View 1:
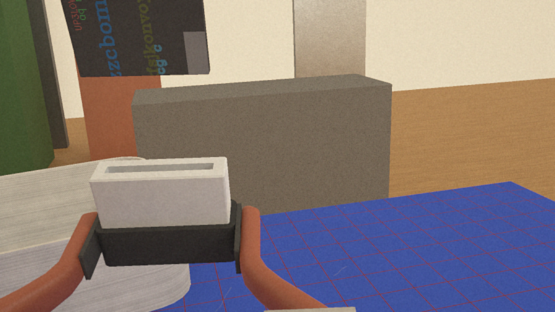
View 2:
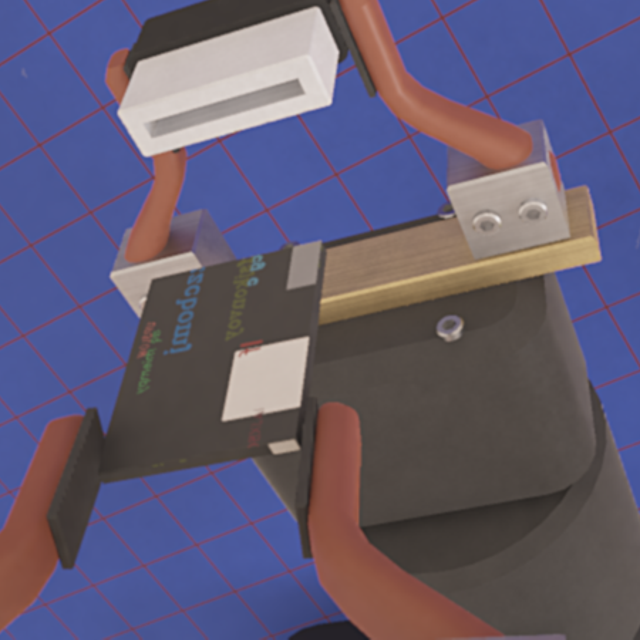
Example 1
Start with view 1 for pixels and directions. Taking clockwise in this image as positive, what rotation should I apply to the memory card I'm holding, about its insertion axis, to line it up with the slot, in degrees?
-2°
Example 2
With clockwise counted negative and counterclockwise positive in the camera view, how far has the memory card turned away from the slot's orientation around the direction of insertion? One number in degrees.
-2°
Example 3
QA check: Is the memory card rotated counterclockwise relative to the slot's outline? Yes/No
No
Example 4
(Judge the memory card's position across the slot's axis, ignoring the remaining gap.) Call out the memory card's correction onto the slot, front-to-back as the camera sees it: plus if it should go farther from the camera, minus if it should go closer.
+8 mm
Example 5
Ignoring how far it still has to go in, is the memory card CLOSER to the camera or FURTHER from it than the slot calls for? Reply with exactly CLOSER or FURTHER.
CLOSER
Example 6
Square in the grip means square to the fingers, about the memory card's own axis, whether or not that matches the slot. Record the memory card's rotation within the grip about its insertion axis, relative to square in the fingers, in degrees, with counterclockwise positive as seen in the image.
+15°
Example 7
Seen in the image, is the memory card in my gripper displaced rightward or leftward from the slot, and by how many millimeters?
Rightward, 1 mm
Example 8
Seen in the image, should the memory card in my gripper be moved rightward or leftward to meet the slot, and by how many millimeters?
Leftward, 1 mm
